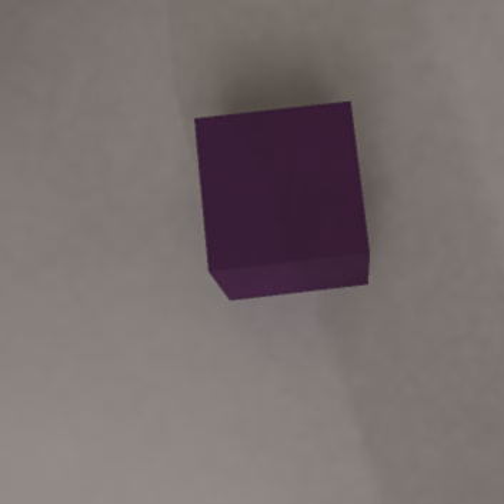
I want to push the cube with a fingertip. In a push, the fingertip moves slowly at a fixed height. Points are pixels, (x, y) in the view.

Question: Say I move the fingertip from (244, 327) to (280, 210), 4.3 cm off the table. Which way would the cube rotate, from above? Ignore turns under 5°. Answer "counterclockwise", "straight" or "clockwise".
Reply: straight
